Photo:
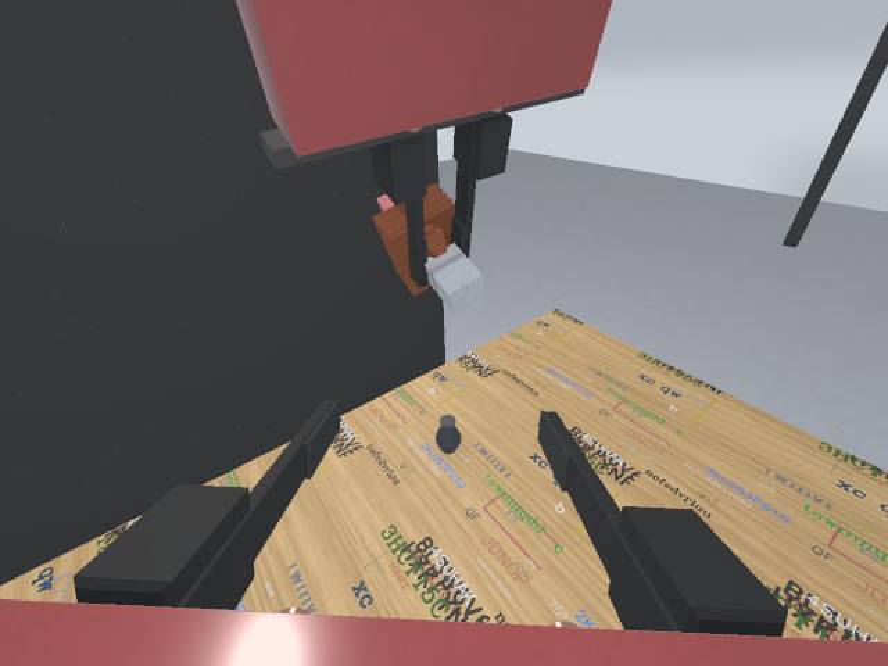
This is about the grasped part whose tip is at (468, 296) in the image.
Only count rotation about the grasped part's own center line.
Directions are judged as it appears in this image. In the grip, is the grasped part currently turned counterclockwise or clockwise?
Counterclockwise
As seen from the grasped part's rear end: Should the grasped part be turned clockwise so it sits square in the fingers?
No
